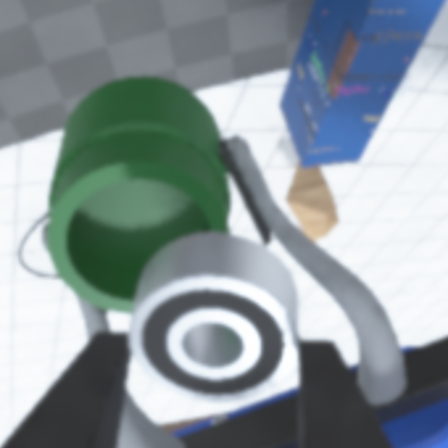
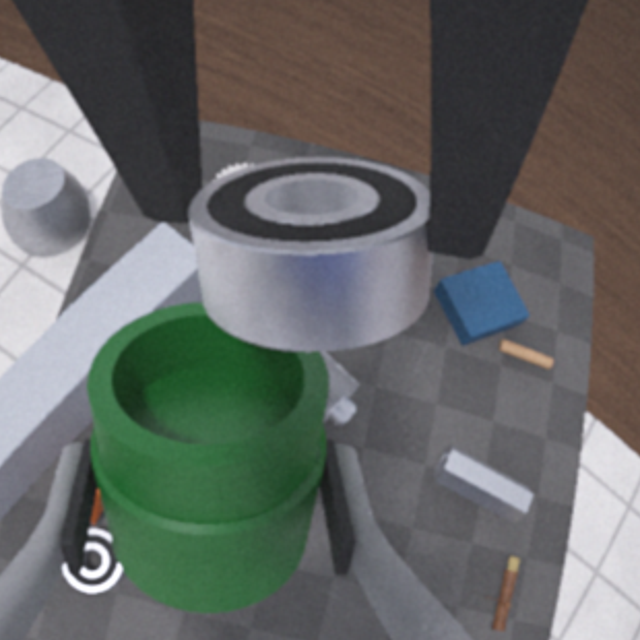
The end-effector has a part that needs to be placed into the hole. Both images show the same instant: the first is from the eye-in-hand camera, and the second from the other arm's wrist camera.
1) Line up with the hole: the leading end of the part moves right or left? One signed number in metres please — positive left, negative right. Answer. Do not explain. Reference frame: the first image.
0.0141
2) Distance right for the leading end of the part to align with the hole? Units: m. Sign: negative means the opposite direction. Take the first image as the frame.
-0.0141
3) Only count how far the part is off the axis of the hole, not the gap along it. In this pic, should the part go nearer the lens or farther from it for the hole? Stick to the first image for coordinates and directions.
Farther
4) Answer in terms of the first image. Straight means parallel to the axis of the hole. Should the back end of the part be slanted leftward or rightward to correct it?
It should be slanted rightward.
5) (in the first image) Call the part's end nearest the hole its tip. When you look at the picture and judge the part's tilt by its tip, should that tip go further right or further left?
The tip should go further left.
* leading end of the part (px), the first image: (218, 299)
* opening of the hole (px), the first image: (138, 244)
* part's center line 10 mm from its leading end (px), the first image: (214, 337)
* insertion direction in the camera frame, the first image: [-0.13, -0.67, 0.73]
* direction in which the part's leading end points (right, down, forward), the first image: [0.02, -0.67, 0.74]
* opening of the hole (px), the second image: (208, 372)
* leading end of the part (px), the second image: (315, 284)
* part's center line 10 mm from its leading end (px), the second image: (312, 210)
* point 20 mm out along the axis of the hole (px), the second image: (208, 256)
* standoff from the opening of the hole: 0.0194 m
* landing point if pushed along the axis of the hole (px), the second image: (299, 396)
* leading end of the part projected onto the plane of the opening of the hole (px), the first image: (210, 236)
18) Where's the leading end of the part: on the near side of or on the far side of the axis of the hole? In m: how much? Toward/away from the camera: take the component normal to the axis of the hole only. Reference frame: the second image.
near side, 0.0040 m
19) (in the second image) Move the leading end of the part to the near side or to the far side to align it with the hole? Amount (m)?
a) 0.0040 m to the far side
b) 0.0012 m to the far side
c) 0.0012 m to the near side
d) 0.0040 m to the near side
a
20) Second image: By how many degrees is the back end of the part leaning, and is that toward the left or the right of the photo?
8°, toward the left.
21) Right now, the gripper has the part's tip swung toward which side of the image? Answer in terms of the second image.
Right
